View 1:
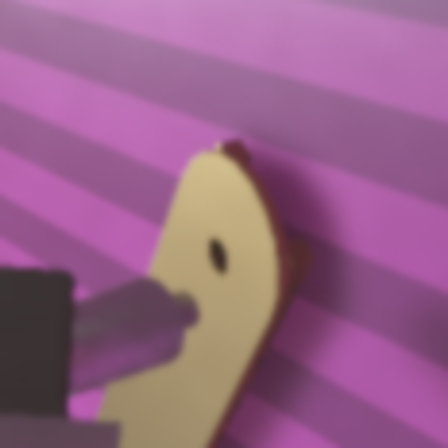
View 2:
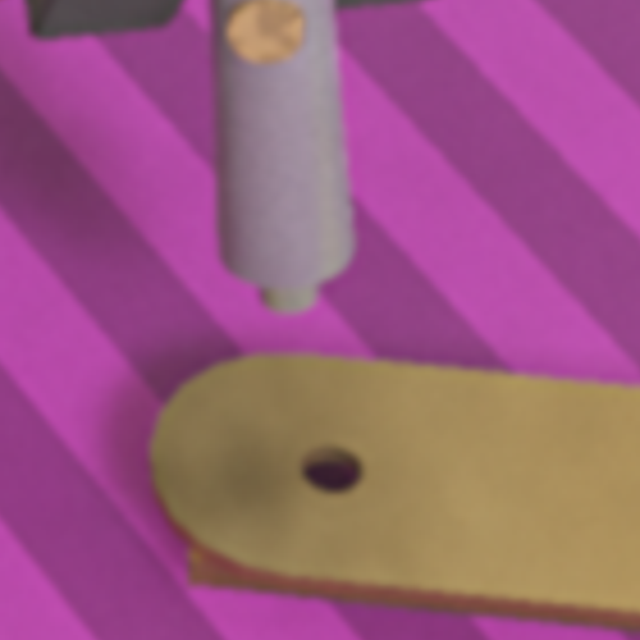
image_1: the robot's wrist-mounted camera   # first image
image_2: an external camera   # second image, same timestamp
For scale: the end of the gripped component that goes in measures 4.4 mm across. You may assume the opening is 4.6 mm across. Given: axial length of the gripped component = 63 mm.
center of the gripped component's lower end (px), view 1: [187, 308]
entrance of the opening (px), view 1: [218, 256]
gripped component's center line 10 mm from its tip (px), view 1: [115, 334]
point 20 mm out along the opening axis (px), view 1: [64, 299]
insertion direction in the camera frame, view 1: [0.87, -0.29, 0.39]
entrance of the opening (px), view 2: [332, 469]
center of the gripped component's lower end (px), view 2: [288, 295]
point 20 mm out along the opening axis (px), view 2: [358, 282]
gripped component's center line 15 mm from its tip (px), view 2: [278, 132]
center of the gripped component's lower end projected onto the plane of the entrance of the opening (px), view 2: [277, 382]
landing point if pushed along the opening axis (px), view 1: [260, 287]
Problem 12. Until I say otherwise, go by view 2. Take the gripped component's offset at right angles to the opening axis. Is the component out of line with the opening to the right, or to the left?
left
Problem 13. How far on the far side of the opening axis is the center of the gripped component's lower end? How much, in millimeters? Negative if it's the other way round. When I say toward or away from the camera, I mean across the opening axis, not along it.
8
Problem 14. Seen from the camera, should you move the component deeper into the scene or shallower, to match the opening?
Shallower
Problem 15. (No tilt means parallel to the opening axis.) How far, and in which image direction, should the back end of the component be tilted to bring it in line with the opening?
8° to the right
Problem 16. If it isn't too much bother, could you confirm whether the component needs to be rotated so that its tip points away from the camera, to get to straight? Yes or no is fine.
Yes
